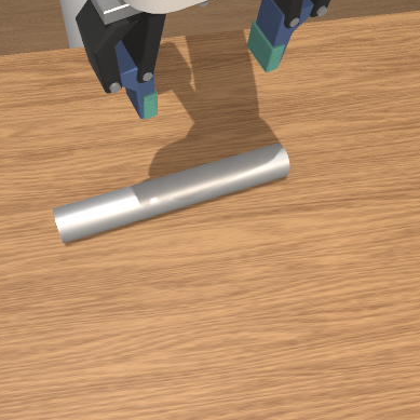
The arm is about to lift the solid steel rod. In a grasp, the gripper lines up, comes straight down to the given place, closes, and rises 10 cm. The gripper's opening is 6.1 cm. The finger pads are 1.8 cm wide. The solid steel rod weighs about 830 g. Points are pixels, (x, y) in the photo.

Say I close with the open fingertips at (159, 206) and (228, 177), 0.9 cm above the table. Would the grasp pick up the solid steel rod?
No
